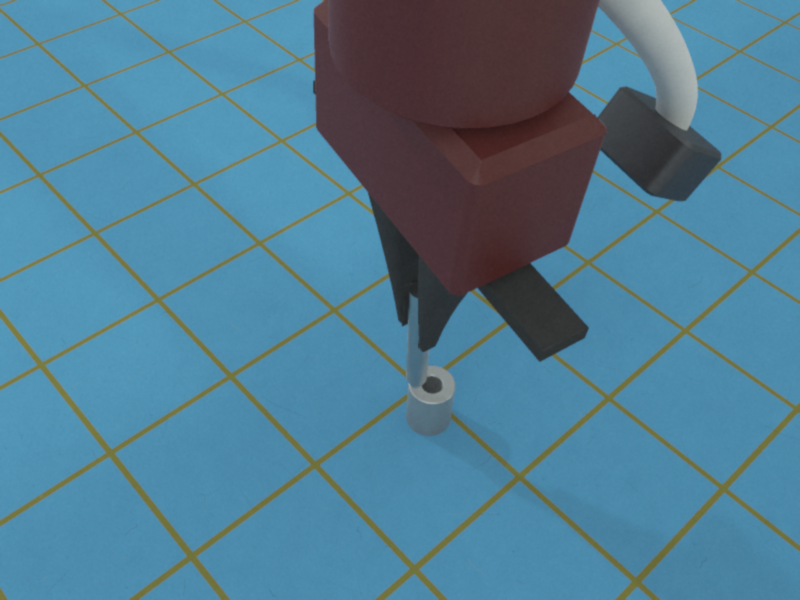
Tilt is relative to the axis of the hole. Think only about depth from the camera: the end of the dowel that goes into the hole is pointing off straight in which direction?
Toward the camera
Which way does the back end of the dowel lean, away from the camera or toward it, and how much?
Away from the camera, 4 degrees.
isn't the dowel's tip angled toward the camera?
yes
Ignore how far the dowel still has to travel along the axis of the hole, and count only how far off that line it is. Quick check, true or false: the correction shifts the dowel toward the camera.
False
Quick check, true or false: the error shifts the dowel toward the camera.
True
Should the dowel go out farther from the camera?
Yes
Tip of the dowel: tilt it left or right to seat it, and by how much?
Left by 2°
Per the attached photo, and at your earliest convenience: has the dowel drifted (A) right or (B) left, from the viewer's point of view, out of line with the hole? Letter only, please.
B
